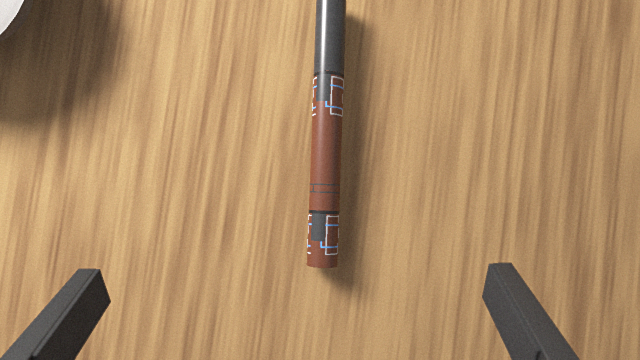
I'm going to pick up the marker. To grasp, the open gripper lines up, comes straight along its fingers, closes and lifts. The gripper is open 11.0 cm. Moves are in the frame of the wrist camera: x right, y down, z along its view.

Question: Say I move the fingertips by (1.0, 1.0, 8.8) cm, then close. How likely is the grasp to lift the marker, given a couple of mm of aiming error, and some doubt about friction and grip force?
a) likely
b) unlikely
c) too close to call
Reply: b
